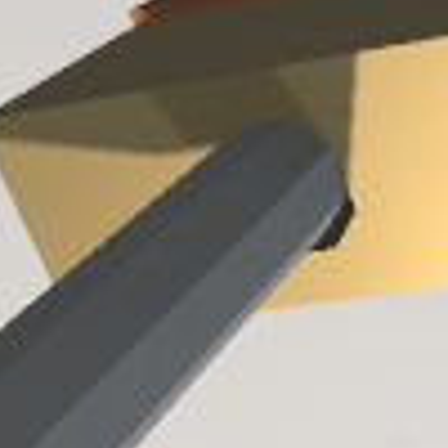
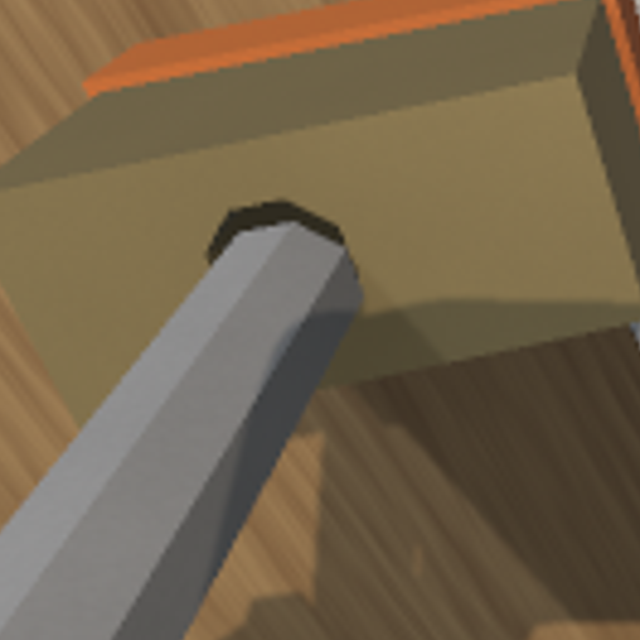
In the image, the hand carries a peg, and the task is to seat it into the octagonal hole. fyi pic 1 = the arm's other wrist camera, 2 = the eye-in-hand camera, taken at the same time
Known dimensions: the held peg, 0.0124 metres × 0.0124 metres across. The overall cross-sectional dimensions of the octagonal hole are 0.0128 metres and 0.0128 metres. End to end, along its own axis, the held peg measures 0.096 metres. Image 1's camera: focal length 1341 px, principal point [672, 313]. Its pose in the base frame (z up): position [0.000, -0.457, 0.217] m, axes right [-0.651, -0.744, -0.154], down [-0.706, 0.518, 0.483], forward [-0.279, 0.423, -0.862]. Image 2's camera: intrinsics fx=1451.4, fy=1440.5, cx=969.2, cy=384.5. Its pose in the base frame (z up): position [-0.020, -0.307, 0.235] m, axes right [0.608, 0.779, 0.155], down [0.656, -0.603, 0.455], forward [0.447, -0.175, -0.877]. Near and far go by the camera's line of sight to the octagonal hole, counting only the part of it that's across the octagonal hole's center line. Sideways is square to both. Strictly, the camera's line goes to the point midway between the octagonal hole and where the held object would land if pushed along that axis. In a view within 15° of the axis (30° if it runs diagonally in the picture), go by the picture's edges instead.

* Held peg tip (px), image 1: [284, 178]
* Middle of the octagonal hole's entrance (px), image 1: [292, 197]
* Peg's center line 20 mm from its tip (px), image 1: [195, 267]
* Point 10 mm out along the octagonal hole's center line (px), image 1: [251, 239]
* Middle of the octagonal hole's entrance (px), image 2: [282, 265]
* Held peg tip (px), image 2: [291, 285]
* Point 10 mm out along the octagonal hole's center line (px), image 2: [253, 307]
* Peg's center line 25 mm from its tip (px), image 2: [212, 406]
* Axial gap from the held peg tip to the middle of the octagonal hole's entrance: 0 mm
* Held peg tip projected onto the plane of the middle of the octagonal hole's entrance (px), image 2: [291, 285]
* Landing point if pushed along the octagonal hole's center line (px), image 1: [285, 178]
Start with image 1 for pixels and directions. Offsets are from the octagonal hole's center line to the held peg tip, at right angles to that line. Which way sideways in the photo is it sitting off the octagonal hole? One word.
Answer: left
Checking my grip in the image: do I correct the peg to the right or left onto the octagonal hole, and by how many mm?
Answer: Right, 2 mm
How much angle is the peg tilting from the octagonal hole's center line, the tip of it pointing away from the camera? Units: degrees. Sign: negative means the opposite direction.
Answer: 0
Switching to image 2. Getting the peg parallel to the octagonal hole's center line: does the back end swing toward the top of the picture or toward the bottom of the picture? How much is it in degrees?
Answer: 0°
